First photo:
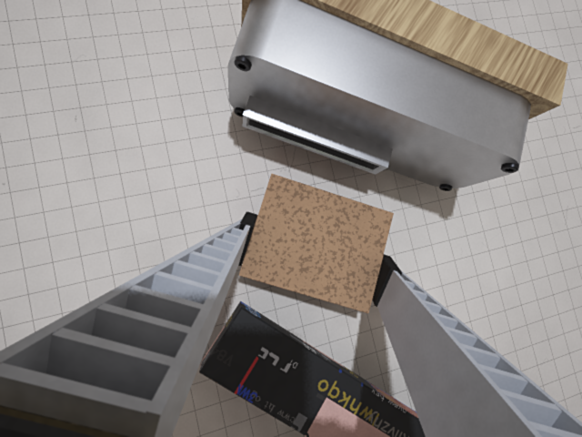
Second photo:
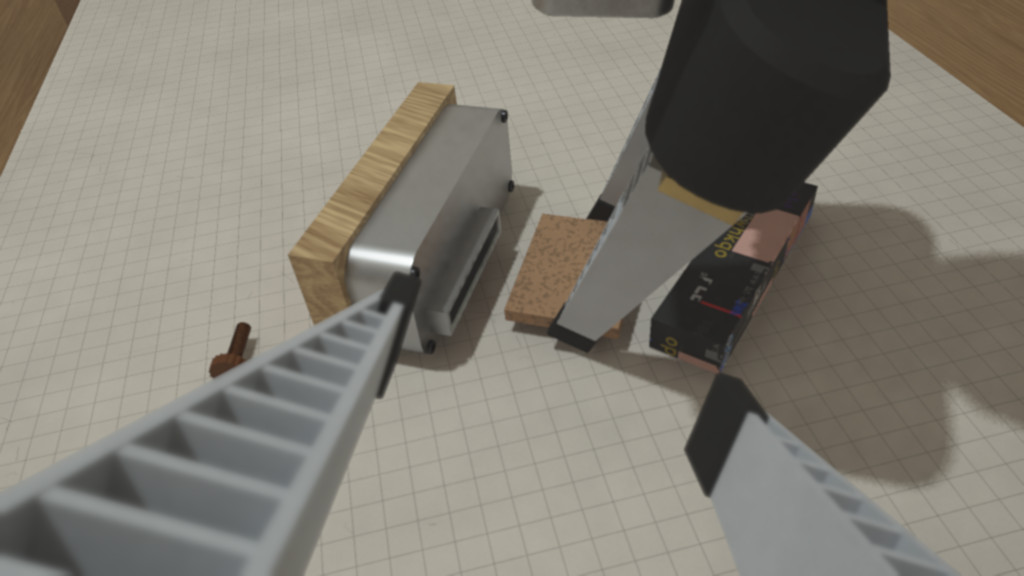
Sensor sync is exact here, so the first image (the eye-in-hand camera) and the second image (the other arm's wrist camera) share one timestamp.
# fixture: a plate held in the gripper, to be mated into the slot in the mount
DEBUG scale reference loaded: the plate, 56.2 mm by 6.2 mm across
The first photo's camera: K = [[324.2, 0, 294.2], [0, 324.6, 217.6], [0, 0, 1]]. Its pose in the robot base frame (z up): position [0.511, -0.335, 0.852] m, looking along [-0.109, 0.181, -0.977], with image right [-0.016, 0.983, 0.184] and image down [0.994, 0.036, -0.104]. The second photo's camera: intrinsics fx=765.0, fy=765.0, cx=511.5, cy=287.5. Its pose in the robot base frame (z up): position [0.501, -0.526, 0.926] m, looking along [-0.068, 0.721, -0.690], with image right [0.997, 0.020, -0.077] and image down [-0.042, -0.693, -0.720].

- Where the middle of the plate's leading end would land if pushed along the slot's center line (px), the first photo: [340, 163]
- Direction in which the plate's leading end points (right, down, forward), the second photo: [-0.95, -0.15, 0.26]
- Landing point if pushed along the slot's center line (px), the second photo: [489, 259]
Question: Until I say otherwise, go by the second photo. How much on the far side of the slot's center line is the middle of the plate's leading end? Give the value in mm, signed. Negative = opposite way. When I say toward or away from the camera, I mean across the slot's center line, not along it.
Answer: 16
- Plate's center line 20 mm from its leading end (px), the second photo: [572, 271]
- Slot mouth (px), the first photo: [314, 146]
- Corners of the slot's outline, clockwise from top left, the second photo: [497, 216], [499, 230], [452, 327], [450, 313]
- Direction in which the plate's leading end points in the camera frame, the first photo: [0.28, -0.95, 0.15]
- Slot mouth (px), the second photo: [476, 268]
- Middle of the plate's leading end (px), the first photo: [332, 194]
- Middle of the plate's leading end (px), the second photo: [524, 264]
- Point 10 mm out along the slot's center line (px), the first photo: [307, 168]
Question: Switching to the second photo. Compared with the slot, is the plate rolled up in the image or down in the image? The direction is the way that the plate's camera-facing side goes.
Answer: Down
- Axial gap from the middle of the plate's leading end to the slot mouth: 15 mm
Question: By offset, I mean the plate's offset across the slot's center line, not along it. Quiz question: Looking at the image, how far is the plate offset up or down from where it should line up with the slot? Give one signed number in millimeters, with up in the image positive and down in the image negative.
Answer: +5 mm
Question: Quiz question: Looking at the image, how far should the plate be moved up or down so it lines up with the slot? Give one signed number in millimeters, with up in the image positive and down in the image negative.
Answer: -5 mm
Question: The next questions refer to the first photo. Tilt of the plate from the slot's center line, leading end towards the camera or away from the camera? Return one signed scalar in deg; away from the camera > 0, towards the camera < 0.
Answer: 0
